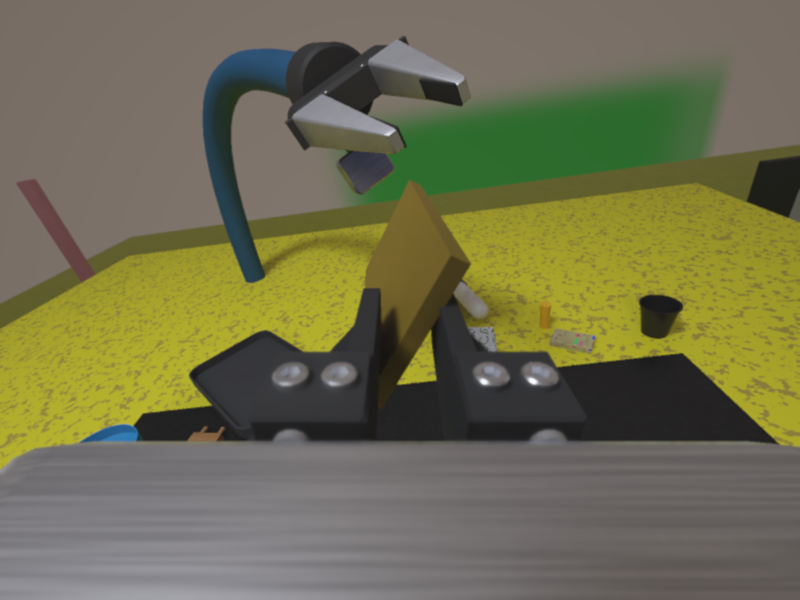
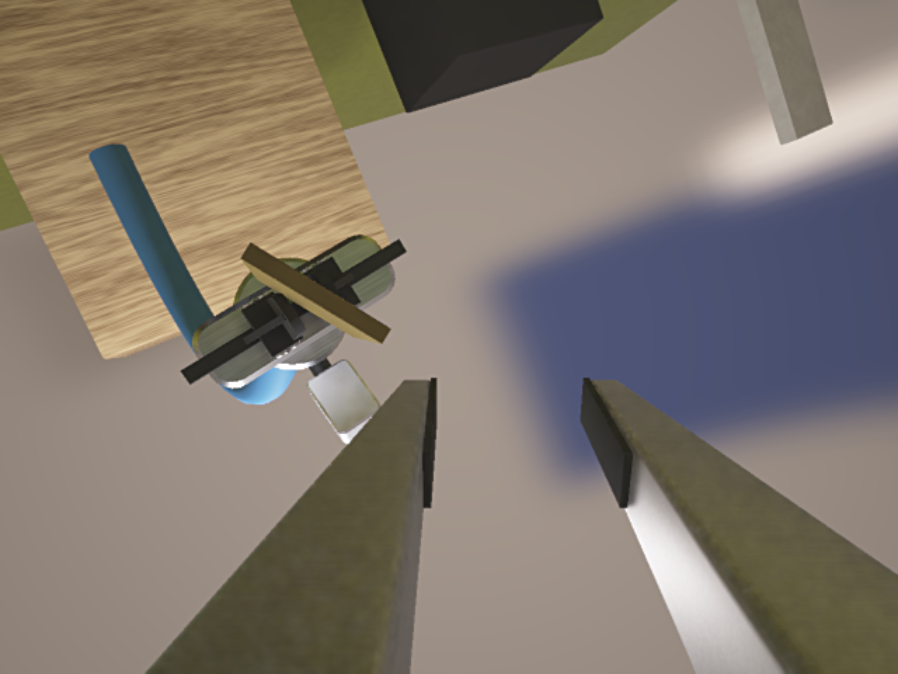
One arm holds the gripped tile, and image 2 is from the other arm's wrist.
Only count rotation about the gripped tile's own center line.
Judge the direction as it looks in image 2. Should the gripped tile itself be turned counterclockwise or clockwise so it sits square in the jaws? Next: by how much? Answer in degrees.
26° clockwise

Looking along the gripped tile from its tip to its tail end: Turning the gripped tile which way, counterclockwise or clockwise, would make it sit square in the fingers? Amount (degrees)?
26° clockwise

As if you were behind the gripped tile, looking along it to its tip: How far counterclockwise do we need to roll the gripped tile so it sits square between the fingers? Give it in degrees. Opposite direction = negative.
26

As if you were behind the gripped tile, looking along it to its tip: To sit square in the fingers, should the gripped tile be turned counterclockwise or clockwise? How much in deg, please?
26° counterclockwise
